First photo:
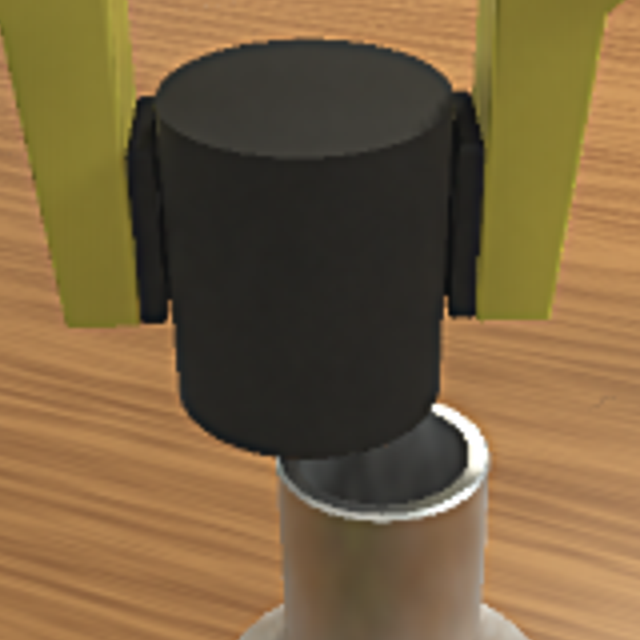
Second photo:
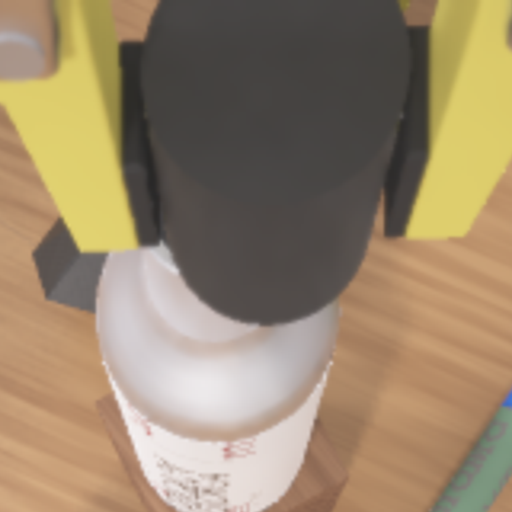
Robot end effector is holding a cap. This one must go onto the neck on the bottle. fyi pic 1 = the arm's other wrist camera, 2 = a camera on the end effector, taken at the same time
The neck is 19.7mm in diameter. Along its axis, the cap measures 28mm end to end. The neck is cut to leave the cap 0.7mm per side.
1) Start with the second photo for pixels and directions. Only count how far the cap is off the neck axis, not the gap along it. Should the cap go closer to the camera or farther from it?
Farther
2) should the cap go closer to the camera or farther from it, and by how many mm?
farther from the camera, 4.9 mm
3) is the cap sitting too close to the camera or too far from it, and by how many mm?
too close to the camera, 4.9 mm
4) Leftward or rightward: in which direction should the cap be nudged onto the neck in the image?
Leftward
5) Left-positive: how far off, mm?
-6.7 mm
